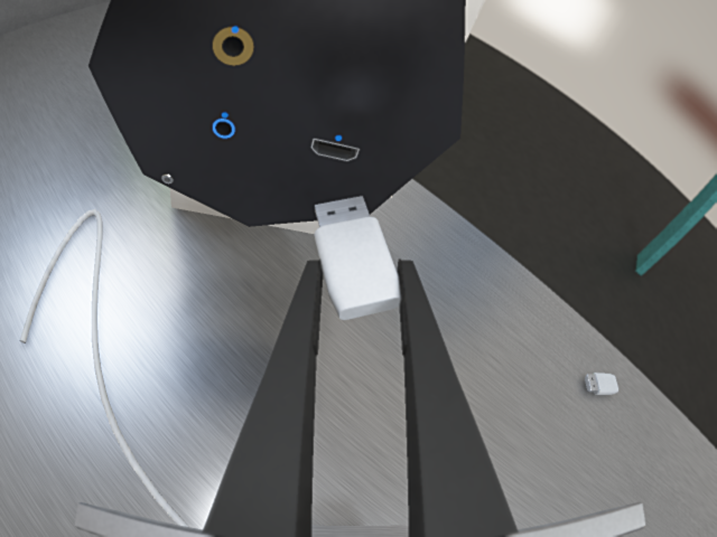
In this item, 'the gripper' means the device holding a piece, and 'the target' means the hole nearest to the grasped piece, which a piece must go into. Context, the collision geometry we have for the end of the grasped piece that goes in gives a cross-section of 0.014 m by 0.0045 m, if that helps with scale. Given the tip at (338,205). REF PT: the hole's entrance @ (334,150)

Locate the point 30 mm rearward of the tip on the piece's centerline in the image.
(365,294)

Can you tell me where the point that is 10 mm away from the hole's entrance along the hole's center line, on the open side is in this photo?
(332,168)

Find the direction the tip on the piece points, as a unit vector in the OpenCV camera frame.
[-0.25, -0.82, 0.52]

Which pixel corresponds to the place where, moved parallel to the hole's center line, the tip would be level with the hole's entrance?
(341,155)

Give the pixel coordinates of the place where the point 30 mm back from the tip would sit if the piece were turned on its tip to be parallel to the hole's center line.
(334,290)

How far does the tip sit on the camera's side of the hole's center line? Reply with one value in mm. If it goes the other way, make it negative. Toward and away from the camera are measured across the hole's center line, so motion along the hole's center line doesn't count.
-2

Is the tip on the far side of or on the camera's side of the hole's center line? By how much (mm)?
Far side, 2 mm

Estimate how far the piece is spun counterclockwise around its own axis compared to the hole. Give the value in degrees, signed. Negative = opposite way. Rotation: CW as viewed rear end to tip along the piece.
17

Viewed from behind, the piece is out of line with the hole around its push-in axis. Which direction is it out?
Counterclockwise

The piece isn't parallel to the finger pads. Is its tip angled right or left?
Left

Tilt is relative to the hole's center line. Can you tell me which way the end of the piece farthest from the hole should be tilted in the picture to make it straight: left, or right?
Left

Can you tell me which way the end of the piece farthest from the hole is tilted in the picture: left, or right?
Right

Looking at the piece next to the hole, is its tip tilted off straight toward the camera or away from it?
Its tip is tilted off toward the camera.
